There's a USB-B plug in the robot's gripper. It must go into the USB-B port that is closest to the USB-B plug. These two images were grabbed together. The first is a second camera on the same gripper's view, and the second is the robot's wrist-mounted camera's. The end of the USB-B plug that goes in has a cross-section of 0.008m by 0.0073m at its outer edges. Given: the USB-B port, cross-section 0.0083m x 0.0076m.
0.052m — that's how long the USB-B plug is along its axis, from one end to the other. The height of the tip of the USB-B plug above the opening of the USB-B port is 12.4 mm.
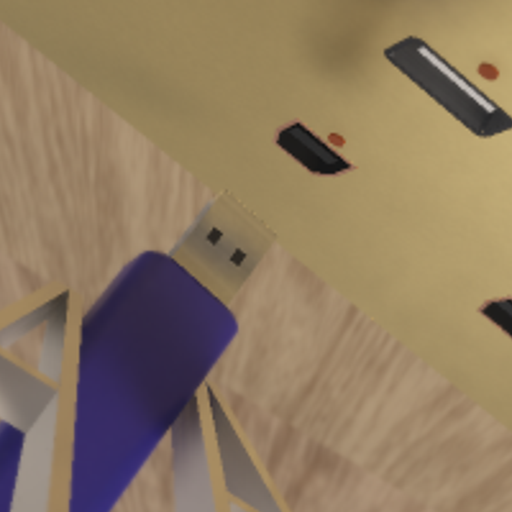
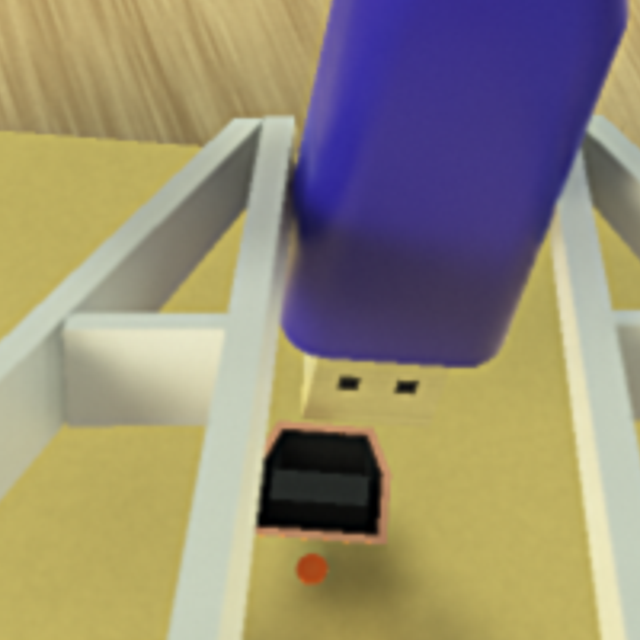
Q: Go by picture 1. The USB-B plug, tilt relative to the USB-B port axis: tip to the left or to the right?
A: Right
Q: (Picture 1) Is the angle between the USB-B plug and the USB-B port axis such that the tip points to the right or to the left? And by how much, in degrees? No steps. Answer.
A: 3° right
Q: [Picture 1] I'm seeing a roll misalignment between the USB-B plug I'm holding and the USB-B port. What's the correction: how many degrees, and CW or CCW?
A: 4° CW
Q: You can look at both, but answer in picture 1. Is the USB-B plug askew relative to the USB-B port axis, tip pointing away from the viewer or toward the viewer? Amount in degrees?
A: 8° away
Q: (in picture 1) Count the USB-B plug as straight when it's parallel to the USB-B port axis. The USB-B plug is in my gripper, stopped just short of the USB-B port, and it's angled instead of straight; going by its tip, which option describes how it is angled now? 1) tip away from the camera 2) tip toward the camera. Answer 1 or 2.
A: 1
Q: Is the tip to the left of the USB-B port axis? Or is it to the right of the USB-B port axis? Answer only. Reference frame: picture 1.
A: Left
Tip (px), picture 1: [238, 220]
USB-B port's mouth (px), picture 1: [309, 151]
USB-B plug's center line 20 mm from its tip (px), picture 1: [141, 349]
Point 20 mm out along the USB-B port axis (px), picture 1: [223, 286]
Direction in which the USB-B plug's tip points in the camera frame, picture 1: [0.55, -0.68, 0.49]
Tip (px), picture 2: [366, 371]
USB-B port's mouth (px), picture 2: [320, 481]
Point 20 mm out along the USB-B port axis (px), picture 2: [330, 307]
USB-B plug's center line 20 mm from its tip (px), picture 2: [412, 216]
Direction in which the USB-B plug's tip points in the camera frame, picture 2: [-0.17, 0.60, 0.79]
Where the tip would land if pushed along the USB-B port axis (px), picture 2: [358, 475]
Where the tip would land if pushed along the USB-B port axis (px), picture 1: [291, 139]
